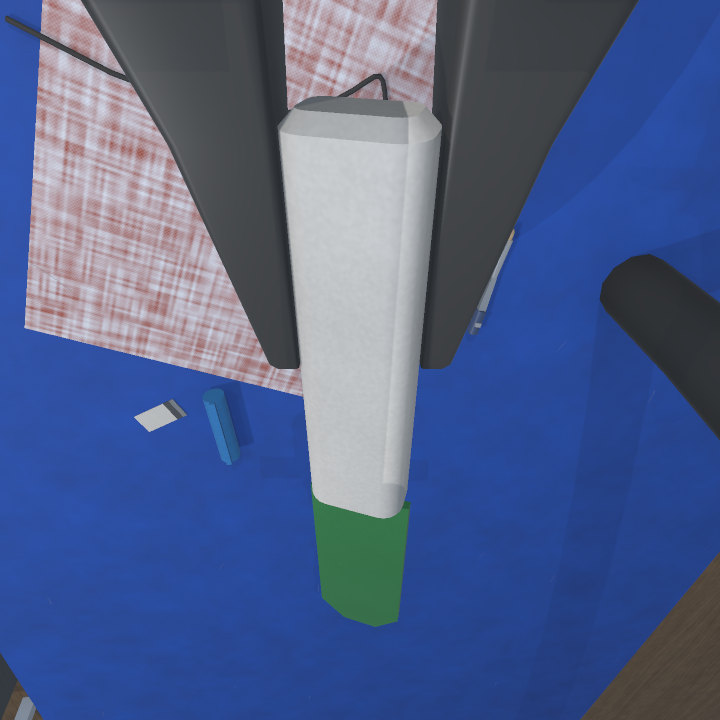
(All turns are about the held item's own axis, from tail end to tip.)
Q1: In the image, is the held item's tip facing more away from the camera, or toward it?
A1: away
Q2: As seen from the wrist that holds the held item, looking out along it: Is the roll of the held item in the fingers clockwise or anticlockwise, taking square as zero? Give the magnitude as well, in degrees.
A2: clockwise, 17°
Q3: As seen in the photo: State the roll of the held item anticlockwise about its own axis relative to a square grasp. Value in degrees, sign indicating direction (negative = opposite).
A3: -17
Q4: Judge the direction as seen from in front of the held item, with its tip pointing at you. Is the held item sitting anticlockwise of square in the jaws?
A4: yes
